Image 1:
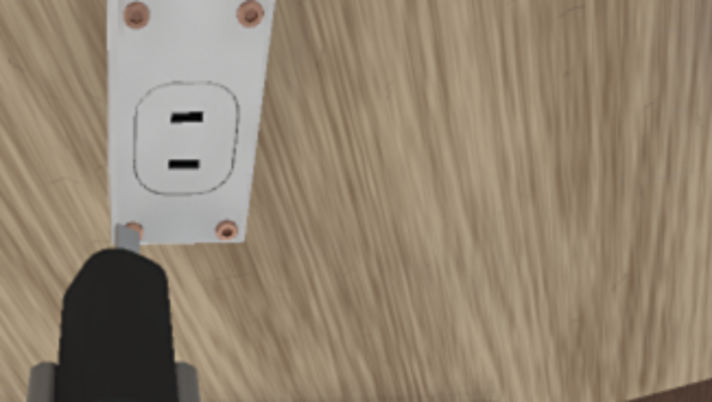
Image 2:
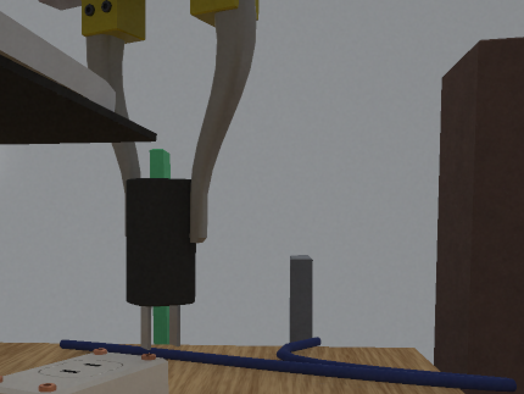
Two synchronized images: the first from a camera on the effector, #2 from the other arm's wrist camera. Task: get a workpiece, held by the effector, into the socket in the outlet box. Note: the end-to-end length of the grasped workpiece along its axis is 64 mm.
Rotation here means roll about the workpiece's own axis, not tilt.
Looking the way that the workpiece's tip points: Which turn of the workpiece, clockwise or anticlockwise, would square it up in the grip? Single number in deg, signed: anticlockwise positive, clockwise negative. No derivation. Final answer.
28.9
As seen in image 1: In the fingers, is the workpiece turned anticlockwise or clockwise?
Clockwise
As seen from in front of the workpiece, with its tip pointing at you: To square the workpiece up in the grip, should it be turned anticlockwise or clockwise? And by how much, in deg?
28.9° clockwise
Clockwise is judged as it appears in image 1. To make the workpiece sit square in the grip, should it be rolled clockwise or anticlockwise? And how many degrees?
28.9° anticlockwise
